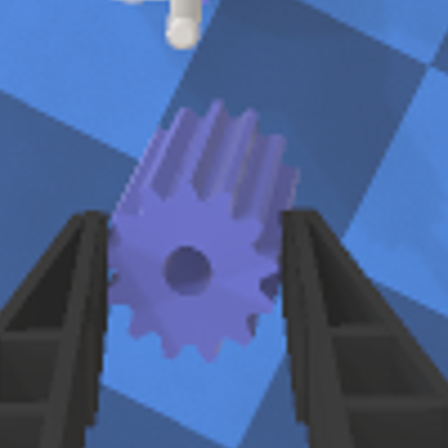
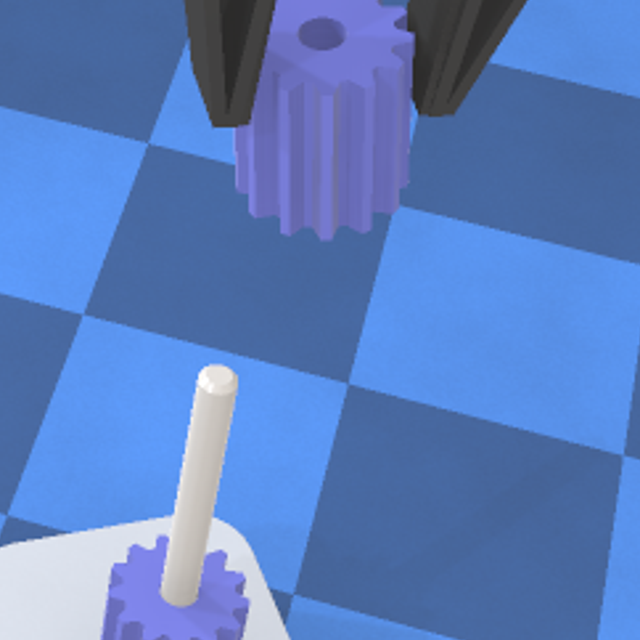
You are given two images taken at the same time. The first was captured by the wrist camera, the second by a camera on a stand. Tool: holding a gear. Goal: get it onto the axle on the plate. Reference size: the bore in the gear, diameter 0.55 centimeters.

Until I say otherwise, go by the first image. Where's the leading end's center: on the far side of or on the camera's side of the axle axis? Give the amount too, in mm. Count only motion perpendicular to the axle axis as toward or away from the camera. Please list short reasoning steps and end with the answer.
The first image: leading end at (220, 179), axle at (182, 35)
The second image: leading end at (321, 178), axle at (219, 375)
Let g be the gap along the axis, d the offset away from the first image's camera, and s the offset to the right in the first image
s ≈ 6.4 mm
In the first image it looks 16.7 mm out along the axis: 0.33 g + 0.94 d - 0.04 s = 16.7
In the second image it looks 24.6 mm out along the axis: 0.68 g - 0.69 d + 0.23 s = 24.6
Solving: g = 38.6 mm, d = 4.5 mm
Answer: Far side, 4.5 mm
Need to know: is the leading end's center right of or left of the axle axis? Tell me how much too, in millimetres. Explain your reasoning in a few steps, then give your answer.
Leading end at (220, 179), axle at (182, 35)
Gap along the axis ≈ 38.3 mm
Pushed straight on, it lands at (221, 66)
Its miss has a component of 40.7 px right
Scale that way ≈ 6.36 px/mm
Offset = 40.7 / 6.36 = 6.4 mm
Answer: Right, 6.4 mm
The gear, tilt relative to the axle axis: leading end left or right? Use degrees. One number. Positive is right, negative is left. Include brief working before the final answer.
Leading end at (220, 179)
20 mm back along its center line: (191, 260)
If it were straight, that would be at (218, 262)
The difference has a component of 27.2 px left
At about 8.94 px/mm, that's 27.2 / 8.94 = 3.0 mm
Its tail end leans asin(3.0 / 20) = 9° that way, so its leading end points right
Answer: 9
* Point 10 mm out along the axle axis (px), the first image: (180, 59)
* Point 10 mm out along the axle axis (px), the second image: (229, 321)
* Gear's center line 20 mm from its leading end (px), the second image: (322, 50)
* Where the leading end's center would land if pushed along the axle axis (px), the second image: (274, 399)
